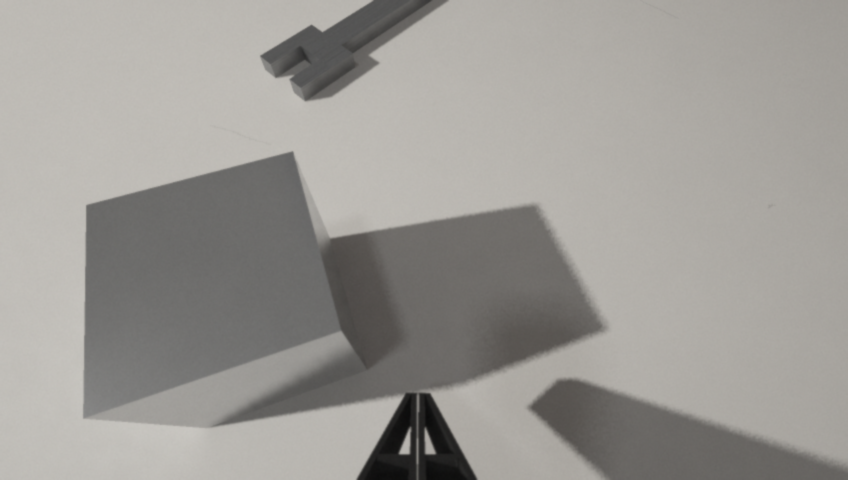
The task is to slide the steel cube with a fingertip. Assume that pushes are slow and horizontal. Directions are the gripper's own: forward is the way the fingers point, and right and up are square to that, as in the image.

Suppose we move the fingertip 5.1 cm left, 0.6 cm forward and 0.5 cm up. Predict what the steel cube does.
It slides, and turns clockwise by about 15° (seen from above).

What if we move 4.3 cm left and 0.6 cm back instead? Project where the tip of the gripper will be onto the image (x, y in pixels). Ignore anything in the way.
(253, 423)

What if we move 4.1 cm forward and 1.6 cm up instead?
(419, 289)

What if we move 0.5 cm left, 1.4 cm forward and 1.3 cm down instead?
(402, 407)

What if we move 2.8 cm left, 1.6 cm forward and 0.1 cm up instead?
(329, 367)

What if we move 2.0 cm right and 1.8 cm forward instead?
(482, 368)
